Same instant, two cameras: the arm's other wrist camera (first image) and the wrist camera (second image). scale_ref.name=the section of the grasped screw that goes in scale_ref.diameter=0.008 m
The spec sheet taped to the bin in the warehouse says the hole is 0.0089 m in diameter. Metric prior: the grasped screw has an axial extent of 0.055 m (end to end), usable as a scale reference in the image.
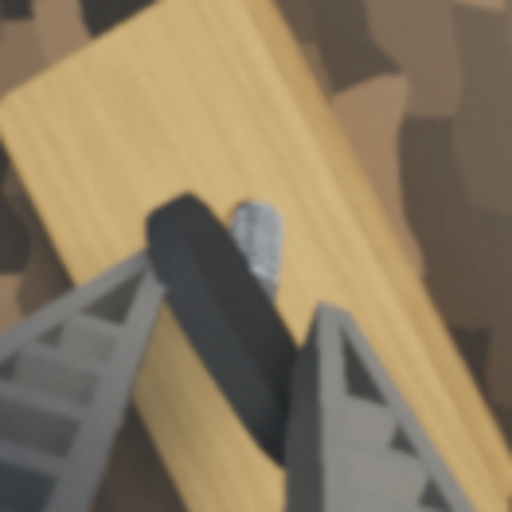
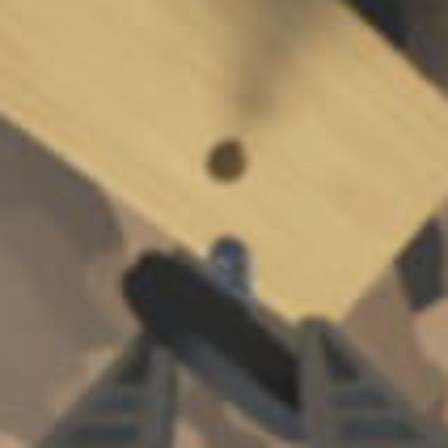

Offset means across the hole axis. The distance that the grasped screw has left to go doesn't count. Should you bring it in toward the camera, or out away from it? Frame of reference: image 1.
Out away from it

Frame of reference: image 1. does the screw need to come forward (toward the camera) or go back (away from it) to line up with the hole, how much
back, 10.6 mm

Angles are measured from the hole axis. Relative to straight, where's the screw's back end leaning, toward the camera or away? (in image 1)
It's leaning toward the camera.
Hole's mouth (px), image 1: (248, 224)
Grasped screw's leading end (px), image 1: (258, 225)
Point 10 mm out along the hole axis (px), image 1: (231, 229)
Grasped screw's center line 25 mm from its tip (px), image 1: (249, 281)
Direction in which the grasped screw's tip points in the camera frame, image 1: [0.03, -0.29, 0.96]
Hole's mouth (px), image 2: (227, 161)
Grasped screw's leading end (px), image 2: (227, 256)
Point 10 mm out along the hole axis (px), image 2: (243, 179)
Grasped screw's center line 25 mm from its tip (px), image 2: (228, 304)
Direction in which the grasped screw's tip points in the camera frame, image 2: [0.03, -0.38, 0.92]
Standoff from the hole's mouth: 29.6 mm
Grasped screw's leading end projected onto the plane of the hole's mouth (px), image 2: (183, 195)
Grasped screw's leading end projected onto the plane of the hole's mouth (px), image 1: (304, 211)

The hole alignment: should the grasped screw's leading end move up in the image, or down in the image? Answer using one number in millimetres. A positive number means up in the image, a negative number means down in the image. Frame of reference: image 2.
+6.0

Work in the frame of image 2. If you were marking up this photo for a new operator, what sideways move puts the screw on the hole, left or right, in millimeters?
Right, 8.8 mm
